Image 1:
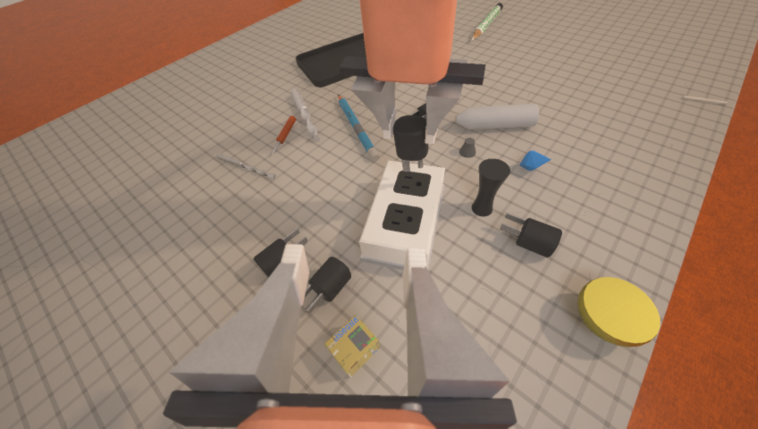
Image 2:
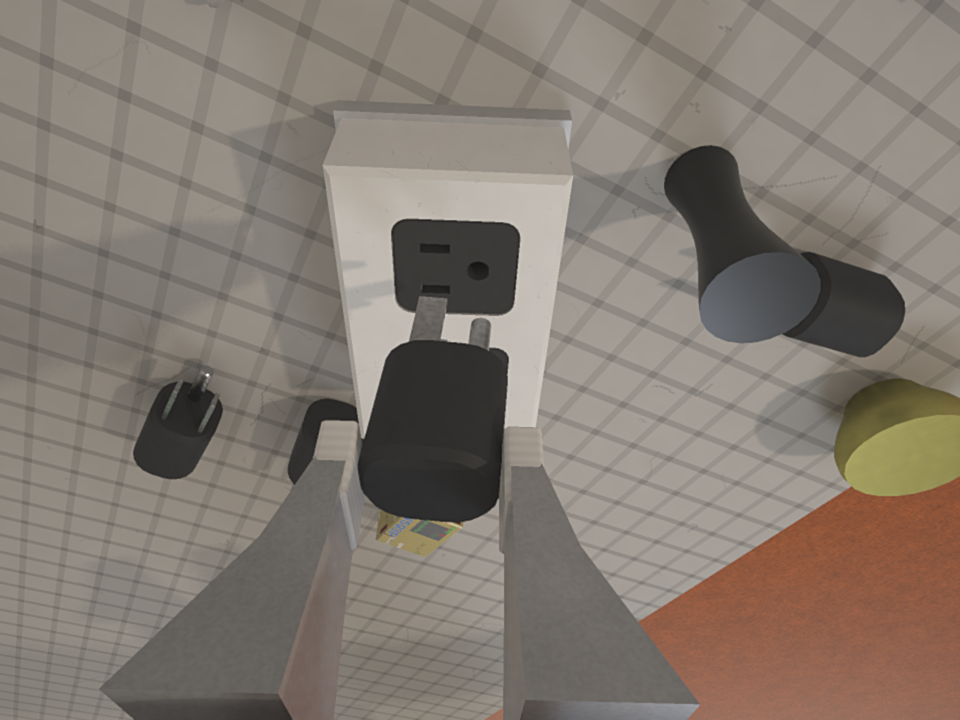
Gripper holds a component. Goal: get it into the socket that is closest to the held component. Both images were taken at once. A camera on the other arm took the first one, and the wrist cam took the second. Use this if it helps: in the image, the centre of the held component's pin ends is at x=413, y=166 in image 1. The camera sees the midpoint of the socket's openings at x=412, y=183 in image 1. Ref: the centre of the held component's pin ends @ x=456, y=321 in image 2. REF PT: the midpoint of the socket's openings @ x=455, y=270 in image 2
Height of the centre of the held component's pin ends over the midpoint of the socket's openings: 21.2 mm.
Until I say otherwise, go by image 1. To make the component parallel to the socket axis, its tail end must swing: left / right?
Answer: Right
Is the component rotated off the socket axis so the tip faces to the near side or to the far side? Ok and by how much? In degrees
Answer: Far side, 1 degree
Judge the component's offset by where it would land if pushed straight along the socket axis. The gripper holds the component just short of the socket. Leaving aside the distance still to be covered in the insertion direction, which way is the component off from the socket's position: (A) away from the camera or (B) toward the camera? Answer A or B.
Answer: A
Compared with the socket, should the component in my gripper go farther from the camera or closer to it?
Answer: It should go closer to the camera.
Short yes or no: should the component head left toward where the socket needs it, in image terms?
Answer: Yes
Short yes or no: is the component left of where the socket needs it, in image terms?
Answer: No
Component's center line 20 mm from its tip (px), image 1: x=412, y=149
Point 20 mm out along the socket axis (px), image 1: x=412, y=167
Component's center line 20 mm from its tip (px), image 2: x=445, y=385
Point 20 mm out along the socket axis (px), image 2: x=451, y=320
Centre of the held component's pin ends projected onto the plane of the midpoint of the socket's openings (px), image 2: x=459, y=267
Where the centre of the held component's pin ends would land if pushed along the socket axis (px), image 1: x=413, y=182
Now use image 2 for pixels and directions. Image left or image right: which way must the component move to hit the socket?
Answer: Image left
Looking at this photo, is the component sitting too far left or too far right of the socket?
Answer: It's sitting too far right.
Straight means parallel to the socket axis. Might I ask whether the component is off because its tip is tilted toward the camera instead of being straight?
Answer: Yes
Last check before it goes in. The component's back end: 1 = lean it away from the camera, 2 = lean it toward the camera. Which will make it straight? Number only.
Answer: 2
